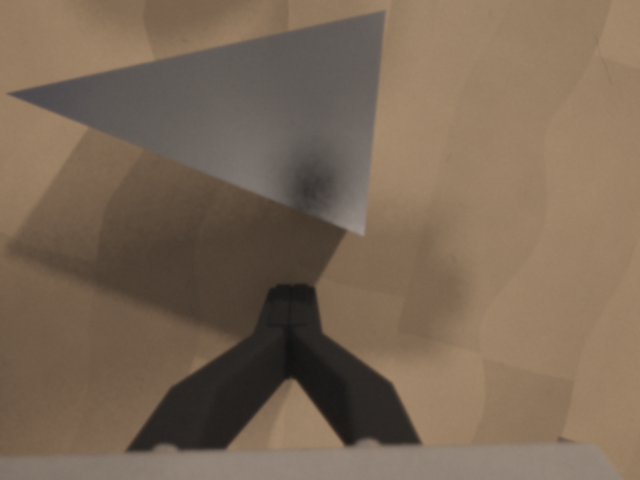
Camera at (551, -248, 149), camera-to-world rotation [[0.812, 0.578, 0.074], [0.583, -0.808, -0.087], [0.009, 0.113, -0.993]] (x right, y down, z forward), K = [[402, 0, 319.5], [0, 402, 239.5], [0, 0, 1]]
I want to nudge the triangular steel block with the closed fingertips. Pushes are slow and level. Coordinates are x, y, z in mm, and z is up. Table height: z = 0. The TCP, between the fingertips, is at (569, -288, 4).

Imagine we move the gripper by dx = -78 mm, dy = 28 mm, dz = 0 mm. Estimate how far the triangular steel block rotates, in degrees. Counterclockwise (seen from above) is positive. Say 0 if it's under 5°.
-22

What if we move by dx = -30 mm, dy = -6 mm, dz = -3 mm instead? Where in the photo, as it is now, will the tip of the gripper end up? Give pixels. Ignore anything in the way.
(217, 275)
